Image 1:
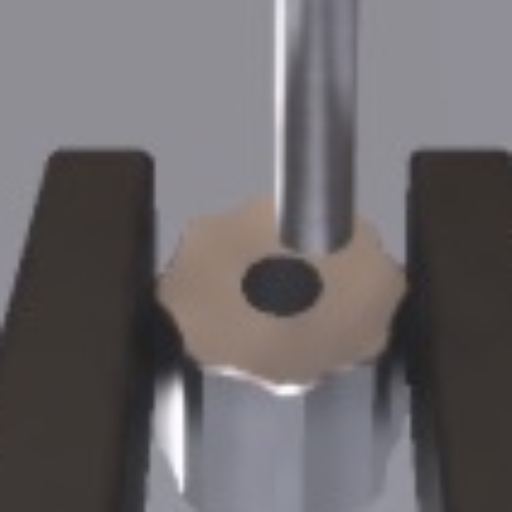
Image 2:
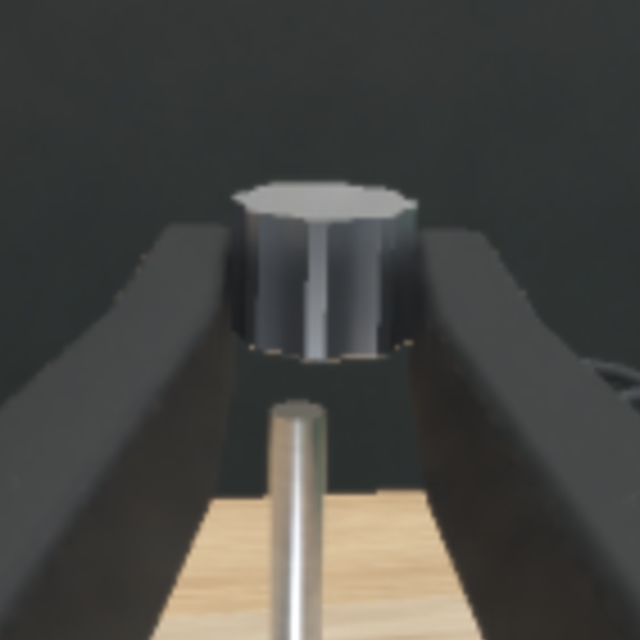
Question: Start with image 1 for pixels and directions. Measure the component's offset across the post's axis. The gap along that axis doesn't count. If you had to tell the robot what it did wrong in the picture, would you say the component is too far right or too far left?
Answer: I'd say it's too far left.
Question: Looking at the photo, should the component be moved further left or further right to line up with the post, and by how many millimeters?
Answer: Further right, 2 mm
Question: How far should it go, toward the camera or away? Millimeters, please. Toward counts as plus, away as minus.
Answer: +2 mm
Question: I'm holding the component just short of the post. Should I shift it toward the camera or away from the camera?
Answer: I should shift it toward the camera.
